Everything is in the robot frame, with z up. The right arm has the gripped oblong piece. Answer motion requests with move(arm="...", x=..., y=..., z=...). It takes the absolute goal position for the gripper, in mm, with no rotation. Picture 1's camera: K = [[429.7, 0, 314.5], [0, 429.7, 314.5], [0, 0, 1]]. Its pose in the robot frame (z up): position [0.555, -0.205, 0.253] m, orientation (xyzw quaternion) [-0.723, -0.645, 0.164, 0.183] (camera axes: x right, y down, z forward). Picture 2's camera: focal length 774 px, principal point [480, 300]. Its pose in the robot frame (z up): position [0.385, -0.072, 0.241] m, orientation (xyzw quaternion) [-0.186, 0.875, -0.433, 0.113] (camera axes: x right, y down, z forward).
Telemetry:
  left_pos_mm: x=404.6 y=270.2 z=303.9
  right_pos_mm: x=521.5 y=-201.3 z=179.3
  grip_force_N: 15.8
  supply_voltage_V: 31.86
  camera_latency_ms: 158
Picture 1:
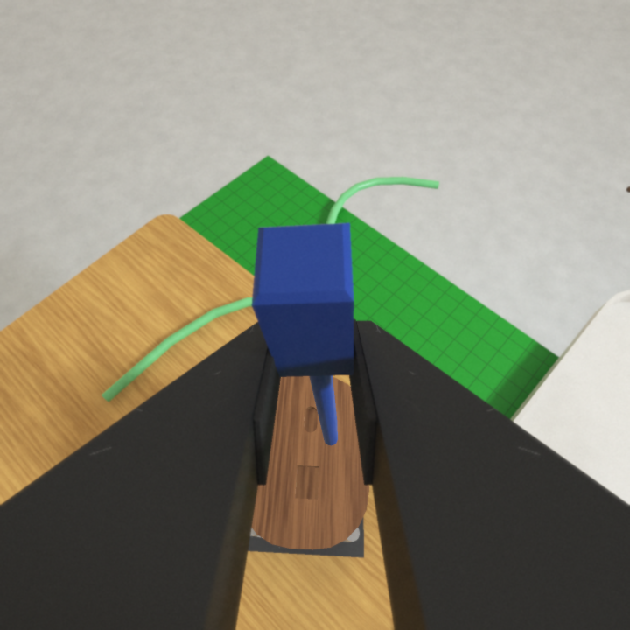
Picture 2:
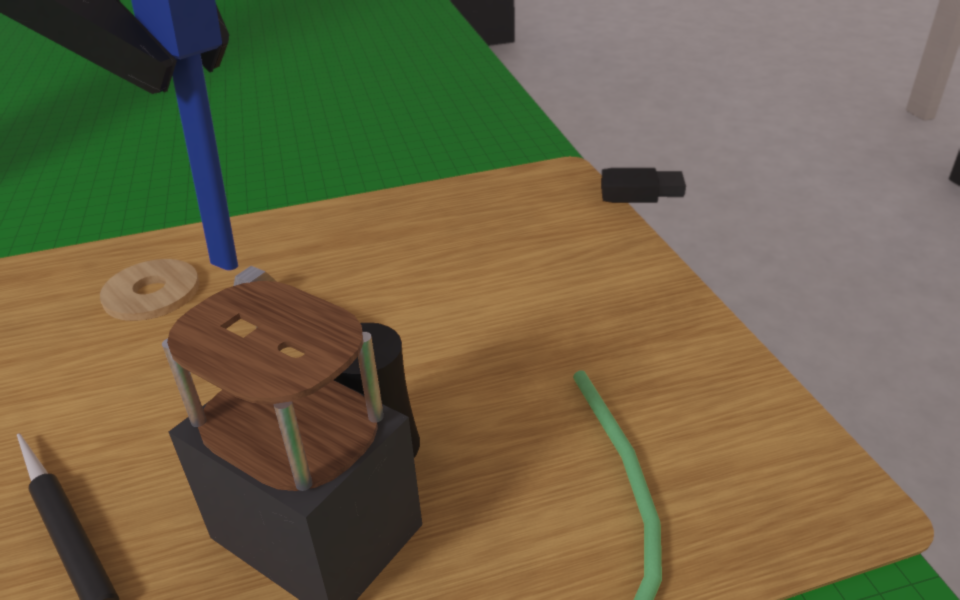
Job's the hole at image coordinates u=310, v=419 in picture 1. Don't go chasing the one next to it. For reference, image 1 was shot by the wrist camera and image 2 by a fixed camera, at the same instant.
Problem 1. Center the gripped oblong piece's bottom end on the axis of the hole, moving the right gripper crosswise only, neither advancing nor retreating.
move(arm="right", x=509.6, y=-206.2, z=179.3)

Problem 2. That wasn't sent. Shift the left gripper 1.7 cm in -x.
move(arm="left", x=387.6, y=270.2, z=303.9)

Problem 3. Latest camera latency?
158 ms
